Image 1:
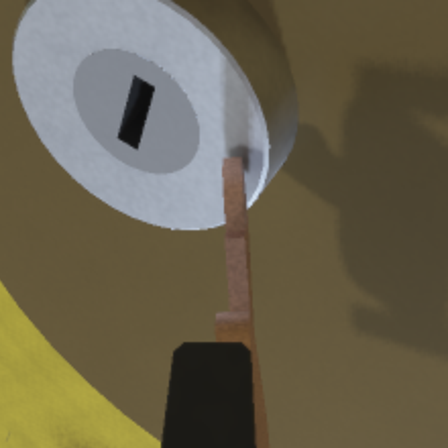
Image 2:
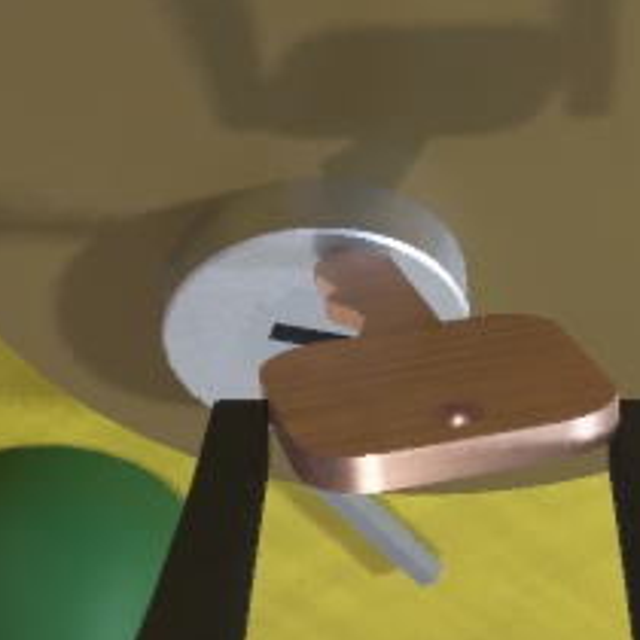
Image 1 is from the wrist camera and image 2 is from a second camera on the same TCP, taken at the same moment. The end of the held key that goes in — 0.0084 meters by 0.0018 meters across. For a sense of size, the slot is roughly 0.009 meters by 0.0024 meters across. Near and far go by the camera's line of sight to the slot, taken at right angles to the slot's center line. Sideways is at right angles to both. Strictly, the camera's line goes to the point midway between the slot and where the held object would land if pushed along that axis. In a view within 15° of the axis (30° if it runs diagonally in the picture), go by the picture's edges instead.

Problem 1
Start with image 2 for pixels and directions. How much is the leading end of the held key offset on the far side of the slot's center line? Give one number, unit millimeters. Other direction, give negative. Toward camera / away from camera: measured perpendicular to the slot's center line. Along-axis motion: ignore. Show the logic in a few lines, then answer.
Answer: Image 2: leading end at (338, 262), slot at (317, 338)
Image 1: leading end at (233, 165), slot at (136, 113)
Let g be the gap along the axis, d the offset away from image 2's camera, and s the offset to the right in image 2
s ≈ 2.2 mm
In image 2 it looks -6.8 mm out along the axis: 0.75 g + 0.66 d = -6.8
In image 1 it looks 10.3 mm across the axis (right is positive): -0.8 d + 0.59 s = 10.3
Solving: g = 0.8 mm, d = -11.3 mm
So: -11.3
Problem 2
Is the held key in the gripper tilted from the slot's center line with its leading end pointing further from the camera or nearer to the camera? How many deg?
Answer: 29° further
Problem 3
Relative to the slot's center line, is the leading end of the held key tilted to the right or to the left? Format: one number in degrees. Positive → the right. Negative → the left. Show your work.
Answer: Leading end at (338, 262)
30 mm back along its center line: (416, 372)
If it were straight, that would be at (350, 527)
The difference has a component of 70.5 px to the right
At about 12.4 px/mm, that's 70.5 / 12.4 = 5.7 mm
Its back end leans asin(5.7 / 30) = 11° that way, so its leading end points to the left
So: -11
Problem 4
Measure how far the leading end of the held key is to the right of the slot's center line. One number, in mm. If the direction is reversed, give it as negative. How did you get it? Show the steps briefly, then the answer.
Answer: Leading end at (338, 262), slot at (317, 338)
Gap along the axis ≈ 0.8 mm
Pushed straight in, it lands at (337, 255)
Its miss has a component of 24.2 px to the right
Scale that way ≈ 10.81 px/mm
Offset = 24.2 / 10.81 = 2.2 mm
So: 2.2
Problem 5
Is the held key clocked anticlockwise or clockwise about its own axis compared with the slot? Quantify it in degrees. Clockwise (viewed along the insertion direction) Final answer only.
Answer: 19° anticlockwise
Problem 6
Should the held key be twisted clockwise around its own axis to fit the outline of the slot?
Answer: Yes
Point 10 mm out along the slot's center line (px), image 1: (84, 171)
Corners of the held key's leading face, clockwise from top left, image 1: (222, 158), (241, 156), (244, 173), (225, 175)
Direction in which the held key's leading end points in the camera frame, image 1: [-0.05, -0.87, 0.48]
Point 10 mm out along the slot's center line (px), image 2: (320, 420)
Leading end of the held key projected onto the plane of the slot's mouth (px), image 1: (237, 160)
